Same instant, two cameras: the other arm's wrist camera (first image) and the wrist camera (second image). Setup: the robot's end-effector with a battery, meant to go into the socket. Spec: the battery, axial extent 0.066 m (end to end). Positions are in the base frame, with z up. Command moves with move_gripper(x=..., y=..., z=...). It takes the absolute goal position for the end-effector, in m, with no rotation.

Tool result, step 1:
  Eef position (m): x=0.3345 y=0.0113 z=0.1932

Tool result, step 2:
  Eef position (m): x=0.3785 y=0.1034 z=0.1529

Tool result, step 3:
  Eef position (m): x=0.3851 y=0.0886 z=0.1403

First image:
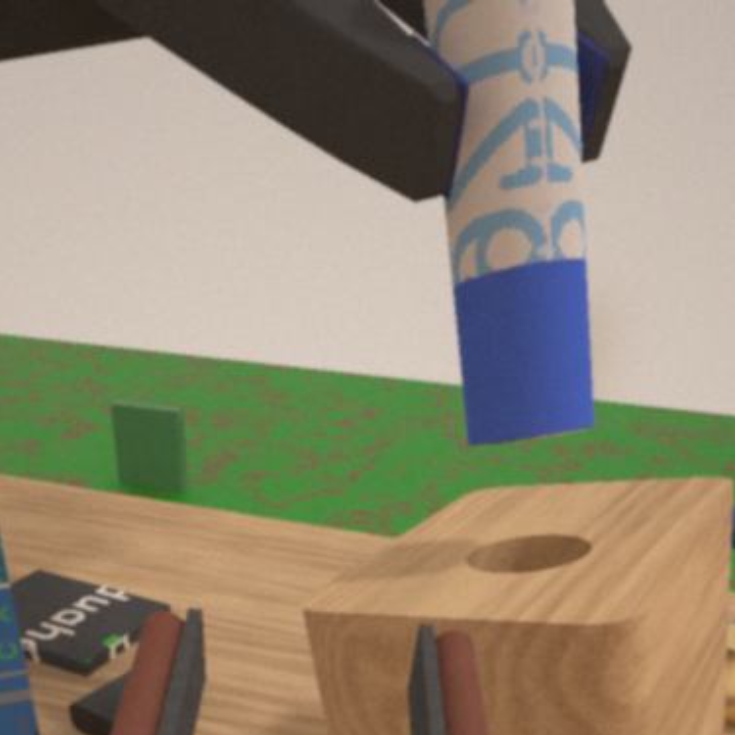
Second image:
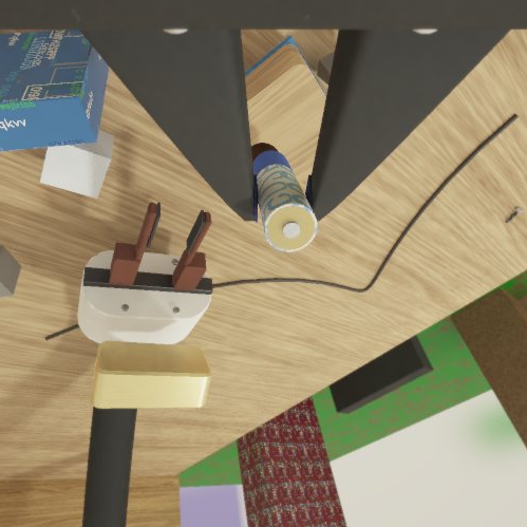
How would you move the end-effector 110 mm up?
move_gripper(x=0.3851, y=0.0886, z=0.2503)
